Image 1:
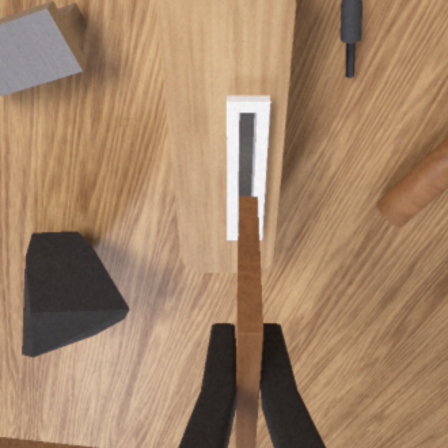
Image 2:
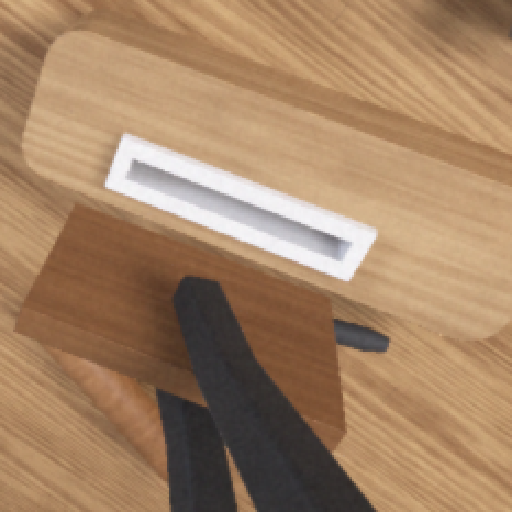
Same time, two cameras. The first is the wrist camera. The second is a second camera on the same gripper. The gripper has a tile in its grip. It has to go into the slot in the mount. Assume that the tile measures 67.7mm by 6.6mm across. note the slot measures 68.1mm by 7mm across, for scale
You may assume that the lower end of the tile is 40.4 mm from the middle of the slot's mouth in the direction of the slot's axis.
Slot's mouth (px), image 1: (246, 179)
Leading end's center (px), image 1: (246, 263)
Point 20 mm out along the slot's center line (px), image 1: (247, 212)
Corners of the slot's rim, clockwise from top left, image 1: (239, 113), (257, 113), (252, 234), (237, 234)
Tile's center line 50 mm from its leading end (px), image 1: (247, 390)
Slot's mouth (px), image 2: (235, 210)
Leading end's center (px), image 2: (196, 260)
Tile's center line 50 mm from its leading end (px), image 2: (177, 371)
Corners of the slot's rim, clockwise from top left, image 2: (131, 158), (352, 243), (340, 263), (124, 179)
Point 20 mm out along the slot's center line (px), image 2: (229, 239)
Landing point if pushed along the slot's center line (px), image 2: (212, 198)
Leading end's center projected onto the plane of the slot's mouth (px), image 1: (244, 192)

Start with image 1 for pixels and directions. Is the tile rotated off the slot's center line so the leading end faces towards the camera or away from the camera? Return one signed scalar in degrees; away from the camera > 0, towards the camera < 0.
2

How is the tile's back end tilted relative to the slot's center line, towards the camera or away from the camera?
Towards

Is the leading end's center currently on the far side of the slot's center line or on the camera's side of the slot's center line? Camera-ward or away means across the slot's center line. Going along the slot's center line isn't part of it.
Far side

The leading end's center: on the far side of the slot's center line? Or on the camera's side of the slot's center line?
Far side
